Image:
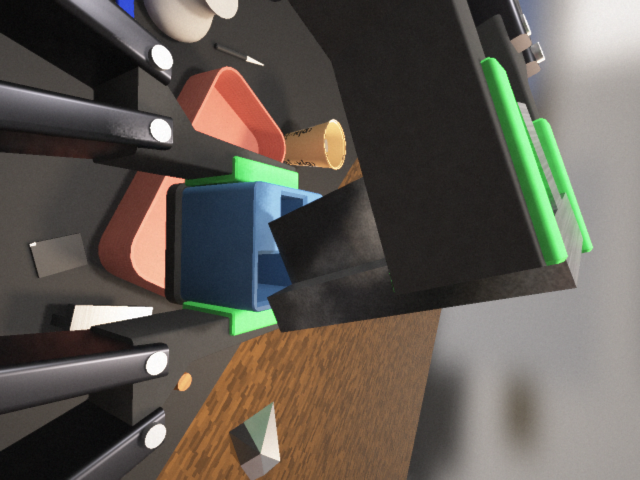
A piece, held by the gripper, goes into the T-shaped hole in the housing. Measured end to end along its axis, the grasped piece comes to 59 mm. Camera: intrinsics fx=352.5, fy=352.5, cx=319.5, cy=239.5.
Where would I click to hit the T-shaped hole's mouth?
[293, 246]

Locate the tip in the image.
[296, 265]

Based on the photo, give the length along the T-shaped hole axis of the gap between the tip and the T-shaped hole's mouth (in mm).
7

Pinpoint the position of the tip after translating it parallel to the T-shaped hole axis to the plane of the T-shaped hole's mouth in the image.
[274, 263]

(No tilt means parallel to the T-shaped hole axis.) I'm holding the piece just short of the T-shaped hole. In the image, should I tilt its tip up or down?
Up

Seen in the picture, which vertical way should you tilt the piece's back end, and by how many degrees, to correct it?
Down, 15.8°

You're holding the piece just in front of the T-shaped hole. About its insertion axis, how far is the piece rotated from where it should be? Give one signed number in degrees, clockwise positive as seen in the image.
-14.2°

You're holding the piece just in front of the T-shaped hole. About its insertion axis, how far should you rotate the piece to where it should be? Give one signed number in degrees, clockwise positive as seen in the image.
+14.2°

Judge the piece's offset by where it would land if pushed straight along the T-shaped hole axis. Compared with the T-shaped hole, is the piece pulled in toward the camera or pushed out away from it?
Pulled in

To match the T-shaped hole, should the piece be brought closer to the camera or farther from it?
Farther

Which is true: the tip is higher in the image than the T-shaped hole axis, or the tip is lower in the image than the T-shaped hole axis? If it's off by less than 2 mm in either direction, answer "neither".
lower

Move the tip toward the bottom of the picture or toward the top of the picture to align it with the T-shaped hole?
up

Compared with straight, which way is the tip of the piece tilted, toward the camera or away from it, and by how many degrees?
Away from the camera, 11.8°
